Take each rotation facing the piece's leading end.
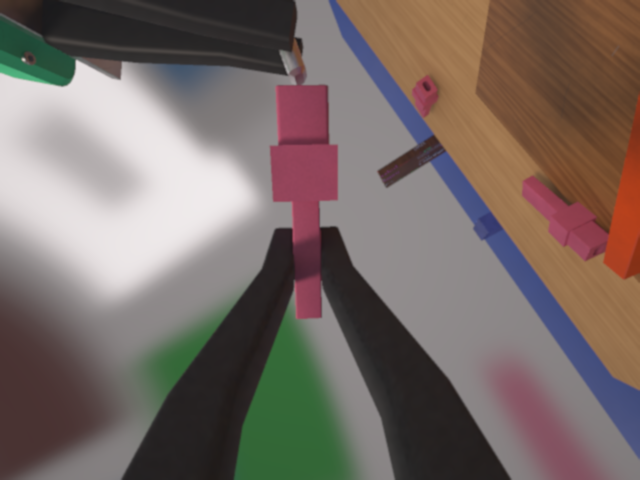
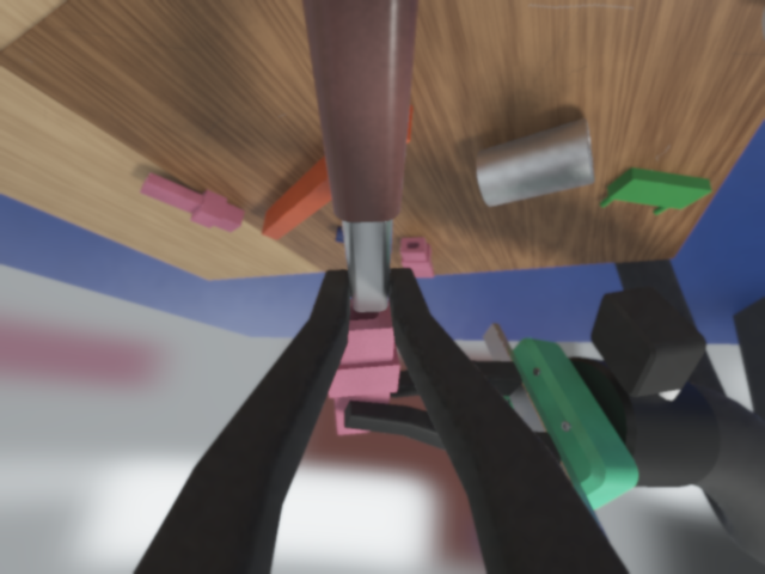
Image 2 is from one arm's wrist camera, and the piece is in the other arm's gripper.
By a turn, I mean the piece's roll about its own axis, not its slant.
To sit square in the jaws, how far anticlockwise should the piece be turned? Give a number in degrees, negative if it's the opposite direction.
0
